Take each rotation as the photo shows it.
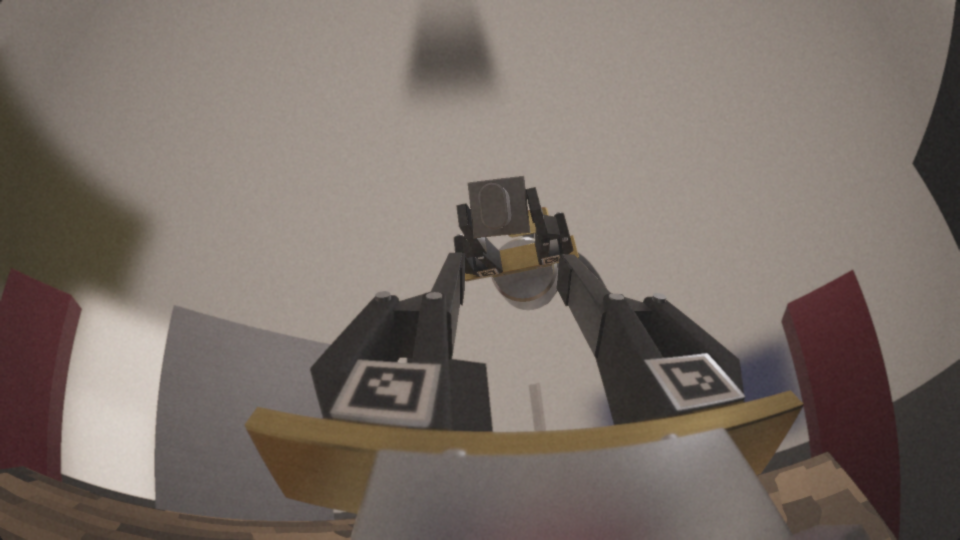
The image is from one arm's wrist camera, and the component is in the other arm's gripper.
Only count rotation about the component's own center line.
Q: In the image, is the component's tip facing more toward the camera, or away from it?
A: Toward
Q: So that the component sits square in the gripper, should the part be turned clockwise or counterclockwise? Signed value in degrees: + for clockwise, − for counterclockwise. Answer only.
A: -7
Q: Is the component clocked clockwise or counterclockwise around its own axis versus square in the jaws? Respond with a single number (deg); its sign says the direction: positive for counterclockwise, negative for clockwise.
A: -7
